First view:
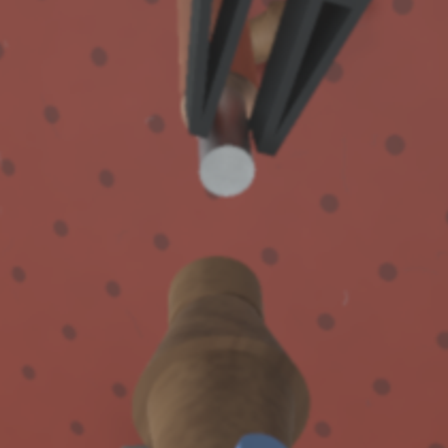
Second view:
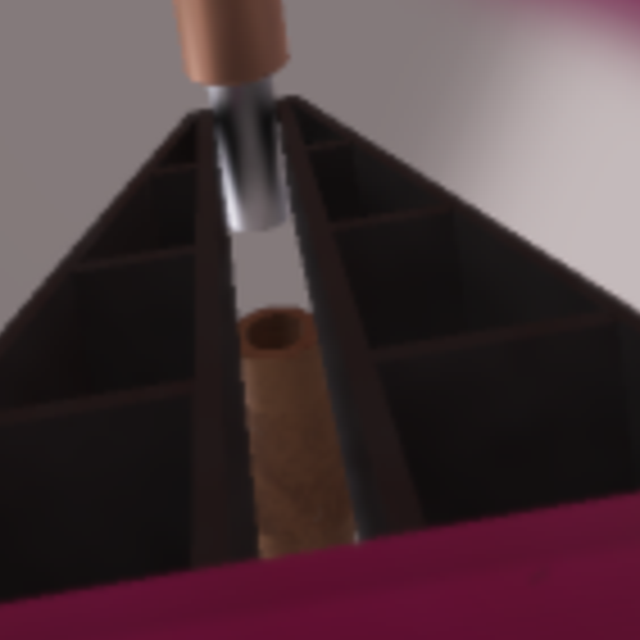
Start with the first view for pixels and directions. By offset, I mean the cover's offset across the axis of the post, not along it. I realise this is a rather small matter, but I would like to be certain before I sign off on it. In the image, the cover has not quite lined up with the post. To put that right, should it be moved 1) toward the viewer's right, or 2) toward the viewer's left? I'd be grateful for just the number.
1

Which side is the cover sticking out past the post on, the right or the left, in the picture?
left

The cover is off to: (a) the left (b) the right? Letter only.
a

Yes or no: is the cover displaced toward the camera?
No

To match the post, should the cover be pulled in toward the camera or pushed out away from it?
Pulled in

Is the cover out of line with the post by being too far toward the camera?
No
